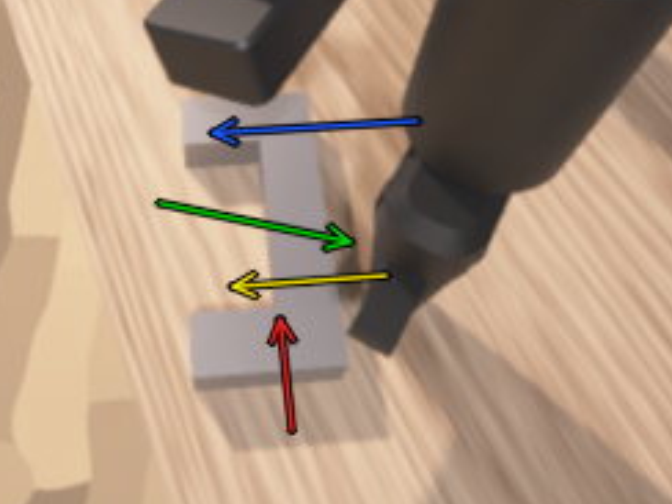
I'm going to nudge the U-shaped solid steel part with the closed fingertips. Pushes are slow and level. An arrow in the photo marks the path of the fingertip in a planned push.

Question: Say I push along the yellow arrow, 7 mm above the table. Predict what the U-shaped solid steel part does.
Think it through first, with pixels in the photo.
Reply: The push goes from [386, 275] to [233, 286].
In the photo, it goes mostly left.
The center of mass is at [271, 228].
The push's line passes below the center of mass.
Pushing left, below the center of mass, turns it clockwise.
Answer: It slides, and turns clockwise by about 35° (seen from above).
